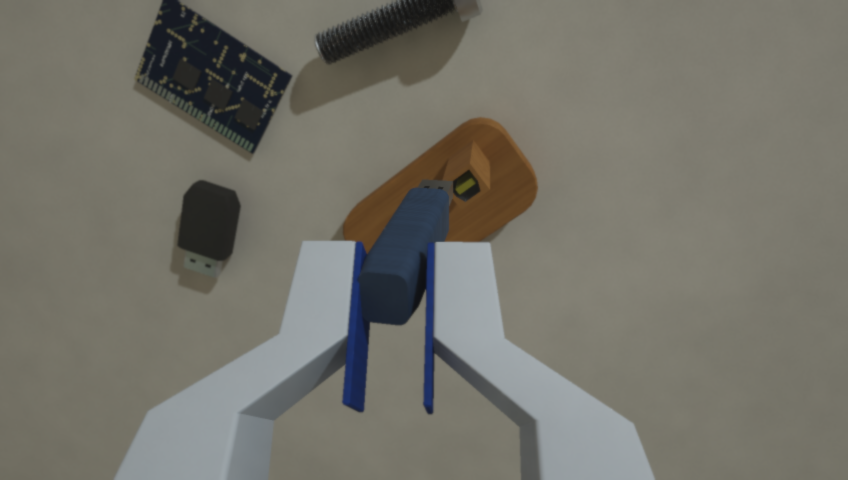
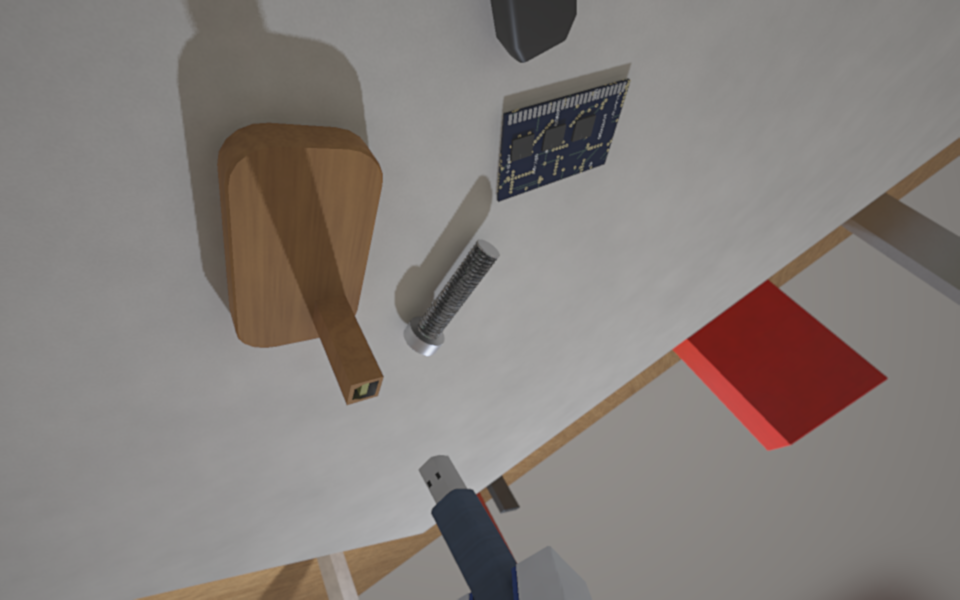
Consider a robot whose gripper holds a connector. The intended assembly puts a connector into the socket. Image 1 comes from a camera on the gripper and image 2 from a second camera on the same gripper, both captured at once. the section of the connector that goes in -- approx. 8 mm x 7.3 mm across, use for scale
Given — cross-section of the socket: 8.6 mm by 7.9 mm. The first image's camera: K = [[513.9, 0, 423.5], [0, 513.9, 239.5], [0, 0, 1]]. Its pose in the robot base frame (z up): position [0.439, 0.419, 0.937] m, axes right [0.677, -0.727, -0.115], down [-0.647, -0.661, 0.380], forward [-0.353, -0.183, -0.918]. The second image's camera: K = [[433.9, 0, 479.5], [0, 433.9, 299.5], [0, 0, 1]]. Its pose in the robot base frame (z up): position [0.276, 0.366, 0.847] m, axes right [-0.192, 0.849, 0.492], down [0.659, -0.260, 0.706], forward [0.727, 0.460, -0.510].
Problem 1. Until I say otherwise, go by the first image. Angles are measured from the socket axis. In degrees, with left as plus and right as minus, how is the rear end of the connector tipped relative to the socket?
+5°
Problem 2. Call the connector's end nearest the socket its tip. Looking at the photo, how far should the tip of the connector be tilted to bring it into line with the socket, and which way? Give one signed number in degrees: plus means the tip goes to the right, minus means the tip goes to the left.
-5°
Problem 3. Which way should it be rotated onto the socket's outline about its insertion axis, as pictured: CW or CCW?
CCW
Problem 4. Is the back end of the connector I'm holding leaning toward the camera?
No.
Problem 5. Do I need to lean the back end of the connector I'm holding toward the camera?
Yes.
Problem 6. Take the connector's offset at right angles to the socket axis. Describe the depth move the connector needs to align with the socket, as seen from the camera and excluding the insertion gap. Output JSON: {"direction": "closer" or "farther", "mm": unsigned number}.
{"direction": "farther", "mm": 5.6}
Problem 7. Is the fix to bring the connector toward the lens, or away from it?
Away from the lens, 5.6 mm.
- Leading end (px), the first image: [437, 193]
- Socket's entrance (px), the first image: [465, 187]
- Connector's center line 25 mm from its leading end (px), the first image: [416, 234]
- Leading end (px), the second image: [431, 463]
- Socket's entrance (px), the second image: [365, 391]
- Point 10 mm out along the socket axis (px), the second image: [377, 417]
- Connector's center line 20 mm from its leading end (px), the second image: [466, 526]
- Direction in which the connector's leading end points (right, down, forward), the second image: [-0.53, -0.62, 0.58]
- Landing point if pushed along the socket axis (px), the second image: [392, 382]
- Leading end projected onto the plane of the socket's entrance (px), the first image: [446, 165]
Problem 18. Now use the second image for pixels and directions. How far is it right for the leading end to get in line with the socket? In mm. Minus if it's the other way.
-8.8
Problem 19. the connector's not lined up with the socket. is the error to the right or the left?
to the right
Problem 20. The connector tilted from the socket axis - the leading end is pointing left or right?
Left
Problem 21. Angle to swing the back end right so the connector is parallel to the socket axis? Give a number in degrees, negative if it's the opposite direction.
-3
